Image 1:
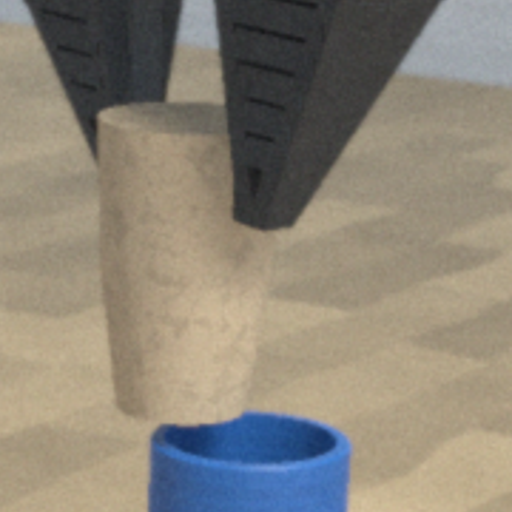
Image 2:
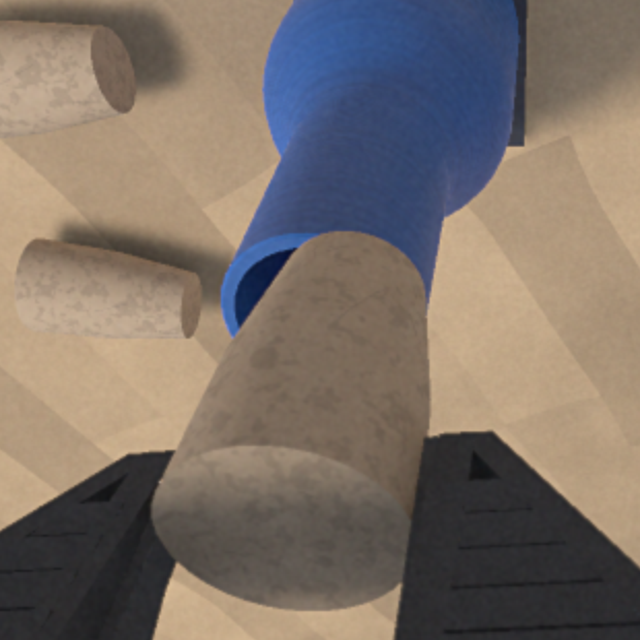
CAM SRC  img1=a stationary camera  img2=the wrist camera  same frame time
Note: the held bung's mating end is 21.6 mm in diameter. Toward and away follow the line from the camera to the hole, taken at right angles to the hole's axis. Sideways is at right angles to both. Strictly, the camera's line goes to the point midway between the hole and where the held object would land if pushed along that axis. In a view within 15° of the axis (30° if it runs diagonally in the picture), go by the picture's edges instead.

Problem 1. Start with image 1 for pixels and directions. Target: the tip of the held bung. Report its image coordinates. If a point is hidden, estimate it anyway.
[180, 406]
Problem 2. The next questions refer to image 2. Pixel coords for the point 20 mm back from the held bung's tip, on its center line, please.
[323, 406]
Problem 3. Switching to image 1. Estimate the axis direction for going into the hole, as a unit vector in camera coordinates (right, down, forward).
[-0.02, 0.96, 0.29]
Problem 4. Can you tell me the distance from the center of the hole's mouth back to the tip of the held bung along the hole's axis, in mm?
3.4 mm
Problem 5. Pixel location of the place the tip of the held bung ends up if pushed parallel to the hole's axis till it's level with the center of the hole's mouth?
[179, 432]
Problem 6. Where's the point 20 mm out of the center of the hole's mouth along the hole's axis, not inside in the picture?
[256, 284]
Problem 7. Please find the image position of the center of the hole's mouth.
[250, 438]
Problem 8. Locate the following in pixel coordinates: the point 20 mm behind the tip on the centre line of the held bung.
[185, 252]
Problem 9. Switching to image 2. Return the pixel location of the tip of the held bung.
[355, 292]
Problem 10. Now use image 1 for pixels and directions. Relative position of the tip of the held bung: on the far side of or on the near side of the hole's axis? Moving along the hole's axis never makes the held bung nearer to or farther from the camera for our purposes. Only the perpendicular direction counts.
Far side
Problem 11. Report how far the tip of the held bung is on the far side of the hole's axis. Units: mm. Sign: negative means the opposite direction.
1.6
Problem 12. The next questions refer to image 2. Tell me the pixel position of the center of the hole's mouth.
[322, 322]
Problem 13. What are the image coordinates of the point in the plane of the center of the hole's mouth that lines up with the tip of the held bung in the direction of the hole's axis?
[360, 276]
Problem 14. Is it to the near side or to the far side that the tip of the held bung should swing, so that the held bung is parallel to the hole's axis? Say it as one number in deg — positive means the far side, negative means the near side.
0
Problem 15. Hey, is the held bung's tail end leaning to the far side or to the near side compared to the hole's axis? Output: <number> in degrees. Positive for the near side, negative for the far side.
0
